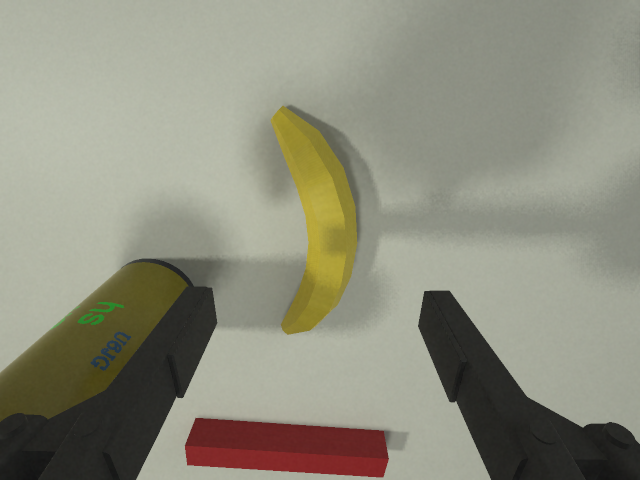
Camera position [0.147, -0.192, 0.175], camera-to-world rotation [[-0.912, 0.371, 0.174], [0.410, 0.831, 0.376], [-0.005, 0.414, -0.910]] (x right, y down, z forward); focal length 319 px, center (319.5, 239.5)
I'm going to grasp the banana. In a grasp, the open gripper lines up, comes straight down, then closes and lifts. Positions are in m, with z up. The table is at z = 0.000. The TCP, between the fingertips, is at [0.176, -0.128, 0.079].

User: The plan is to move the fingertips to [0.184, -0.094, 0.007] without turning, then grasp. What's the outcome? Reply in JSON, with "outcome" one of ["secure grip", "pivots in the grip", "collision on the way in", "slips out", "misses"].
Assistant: {"outcome": "secure grip"}

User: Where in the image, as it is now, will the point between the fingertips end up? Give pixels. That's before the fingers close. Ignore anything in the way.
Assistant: [331, 282]

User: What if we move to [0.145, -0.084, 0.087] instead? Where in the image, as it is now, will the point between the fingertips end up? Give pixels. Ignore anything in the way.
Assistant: [443, 381]

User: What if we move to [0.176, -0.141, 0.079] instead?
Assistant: [302, 278]
